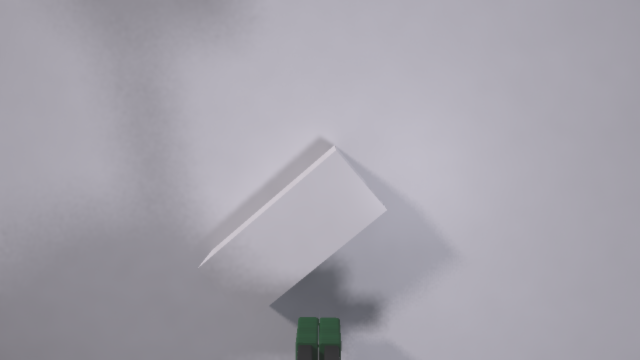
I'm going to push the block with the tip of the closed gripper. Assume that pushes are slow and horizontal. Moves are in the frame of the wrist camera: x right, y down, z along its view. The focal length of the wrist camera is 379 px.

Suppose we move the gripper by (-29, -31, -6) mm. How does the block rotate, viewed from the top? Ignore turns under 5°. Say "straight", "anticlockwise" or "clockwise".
clockwise

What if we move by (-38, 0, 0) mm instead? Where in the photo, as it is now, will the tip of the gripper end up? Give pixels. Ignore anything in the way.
(236, 330)
